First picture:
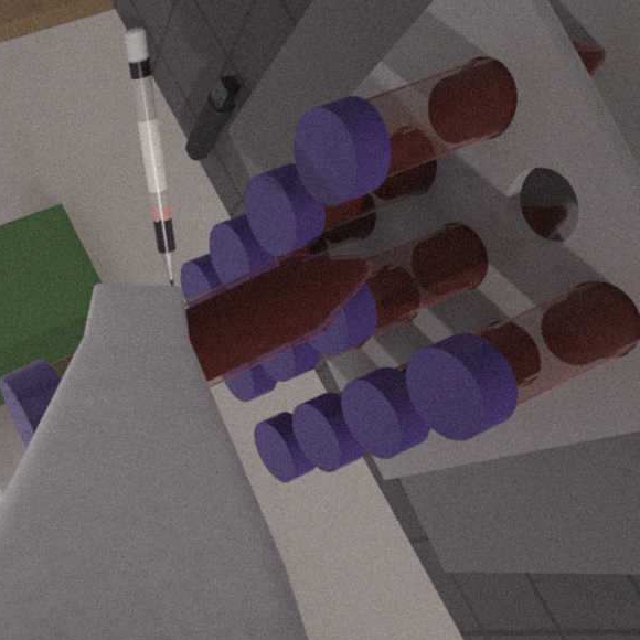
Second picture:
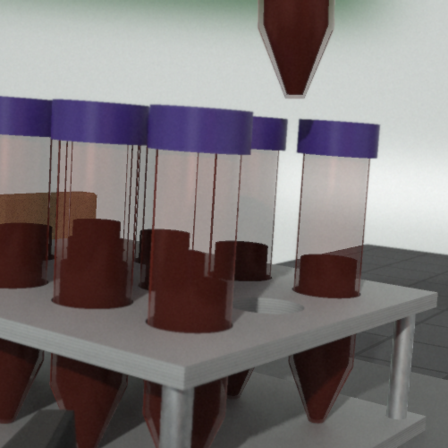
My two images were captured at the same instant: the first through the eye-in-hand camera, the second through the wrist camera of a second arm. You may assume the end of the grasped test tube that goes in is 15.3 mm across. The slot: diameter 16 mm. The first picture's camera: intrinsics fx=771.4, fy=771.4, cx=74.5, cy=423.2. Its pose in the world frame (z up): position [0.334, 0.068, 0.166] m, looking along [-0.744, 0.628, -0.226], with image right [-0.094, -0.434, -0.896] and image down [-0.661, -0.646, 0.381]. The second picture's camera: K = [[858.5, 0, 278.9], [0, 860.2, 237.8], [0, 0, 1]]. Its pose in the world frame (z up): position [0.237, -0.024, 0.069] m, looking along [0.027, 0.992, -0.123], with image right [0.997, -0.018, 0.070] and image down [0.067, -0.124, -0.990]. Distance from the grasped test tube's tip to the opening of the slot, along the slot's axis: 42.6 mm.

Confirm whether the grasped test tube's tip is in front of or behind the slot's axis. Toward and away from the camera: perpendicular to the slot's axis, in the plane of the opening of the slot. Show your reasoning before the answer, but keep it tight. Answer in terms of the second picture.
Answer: The second picture: tip at (294, 98), slot at (265, 305)
The first picture: tip at (365, 265), slot at (540, 207)
Let g be the gap along the axis, d the offset away from the second picture's camera, and s the offset to the right in the second picture
s ≈ 3.0 mm
In the second picture it looks 41.9 mm out along the axis: 0.98 g + 0.2 d = 41.9
In the first picture it looks -2.8 mm across the axis (down is positive): -0.76 d - 0.65 s = -2.8
Solving: g = 42.5 mm, d = 1.1 mm
Final answer: behind

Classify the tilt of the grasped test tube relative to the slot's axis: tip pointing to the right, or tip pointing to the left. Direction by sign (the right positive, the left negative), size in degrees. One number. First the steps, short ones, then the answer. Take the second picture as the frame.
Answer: Tip at (294, 98)
10 mm back along its center line: (295, 48)
If it were straight, that would be at (298, 48)
The difference has a component of 2.8 px to the left
At about 4.98 px/mm, that's 2.8 / 4.98 = 0.6 mm
Its rear end leans asin(0.6 / 10) = 3° that way, so its tip points to the right
Final answer: 3

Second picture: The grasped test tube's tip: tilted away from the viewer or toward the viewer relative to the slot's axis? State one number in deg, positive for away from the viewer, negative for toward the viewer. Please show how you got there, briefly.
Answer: Tip at (294, 98)
10 mm back along its center line: (295, 48)
If it were straight, that would be at (298, 48)
The difference has a component of 0.1 px toward the viewer
At about 0.49 px/mm, that's 0.1 / 0.49 = 0.2 mm
Its rear end leans asin(0.2 / 10) = 1° that way, so its tip points away from the viewer
Final answer: 1

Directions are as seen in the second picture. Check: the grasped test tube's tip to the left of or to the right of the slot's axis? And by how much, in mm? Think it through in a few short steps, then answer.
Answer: Tip at (294, 98), slot at (265, 305)
Gap along the axis ≈ 42.6 mm
Pushed straight in, it lands at (280, 305)
Its miss has a component of 14.2 px to the right
Scale that way ≈ 4.81 px/mm
Offset = 14.2 / 4.81 = 3.0 mm
Final answer: right, 3.0 mm
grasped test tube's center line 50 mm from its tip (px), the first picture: (127, 378)
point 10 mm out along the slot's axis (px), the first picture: (501, 224)
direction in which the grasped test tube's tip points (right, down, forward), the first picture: [0.88, -0.43, 0.19]
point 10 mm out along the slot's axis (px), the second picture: (269, 257)
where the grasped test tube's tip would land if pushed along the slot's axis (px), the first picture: (541, 192)
